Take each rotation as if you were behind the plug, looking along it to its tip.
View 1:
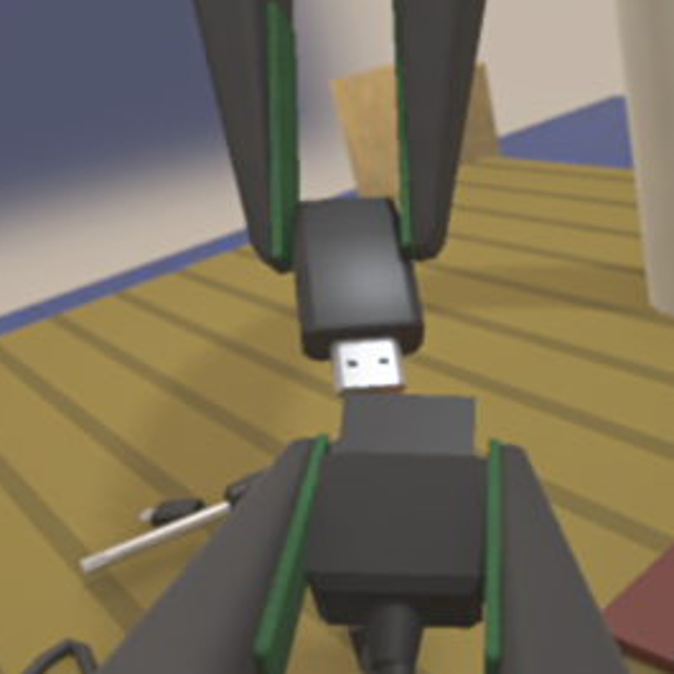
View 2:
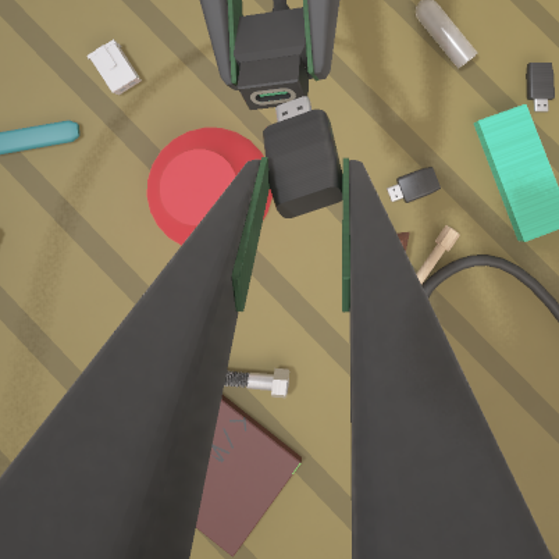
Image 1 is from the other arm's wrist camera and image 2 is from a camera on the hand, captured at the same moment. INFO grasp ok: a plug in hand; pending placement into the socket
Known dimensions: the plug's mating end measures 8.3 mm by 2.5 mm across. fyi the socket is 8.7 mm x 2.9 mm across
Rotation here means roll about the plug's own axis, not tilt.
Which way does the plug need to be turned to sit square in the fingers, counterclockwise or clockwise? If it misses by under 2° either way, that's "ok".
Clockwise

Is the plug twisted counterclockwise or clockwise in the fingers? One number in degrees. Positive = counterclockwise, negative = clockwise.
+17
